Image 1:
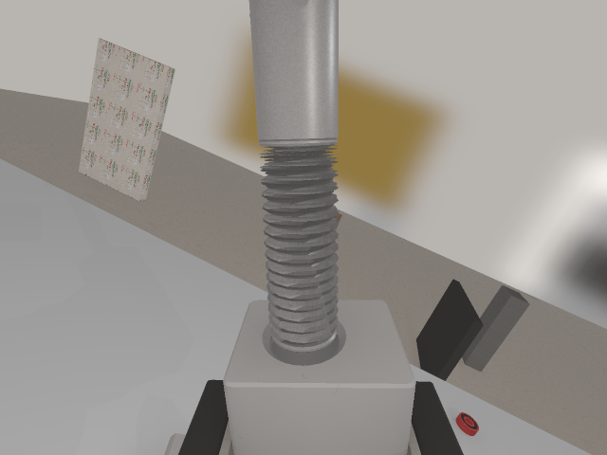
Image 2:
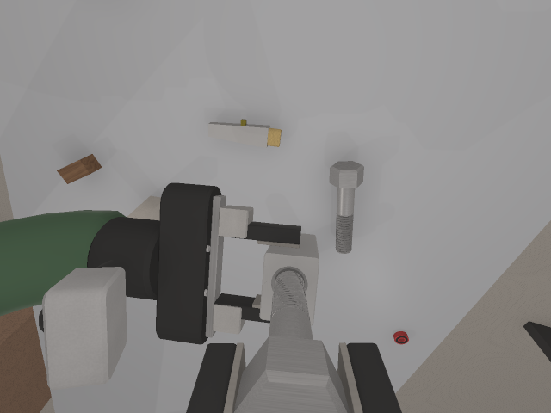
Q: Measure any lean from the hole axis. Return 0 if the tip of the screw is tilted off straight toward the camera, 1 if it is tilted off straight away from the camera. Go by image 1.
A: 0
